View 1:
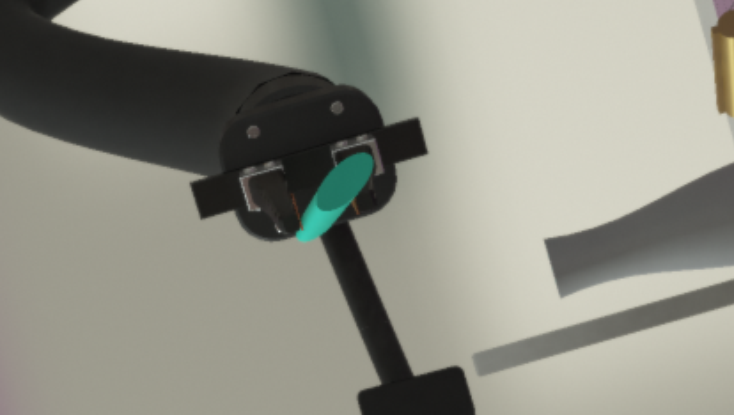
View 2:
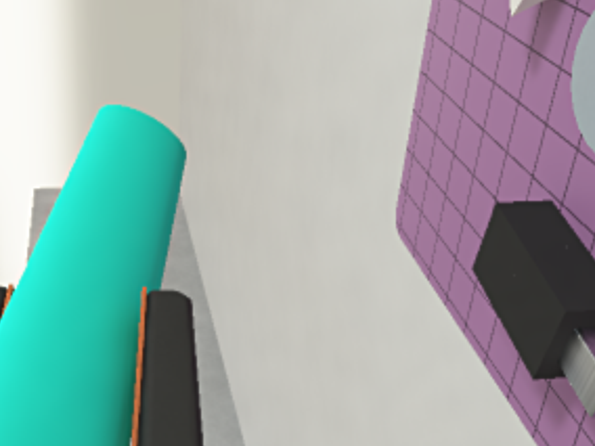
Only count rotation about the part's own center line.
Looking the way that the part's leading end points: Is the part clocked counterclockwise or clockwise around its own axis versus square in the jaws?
Clockwise
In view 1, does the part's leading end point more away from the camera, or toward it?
Toward
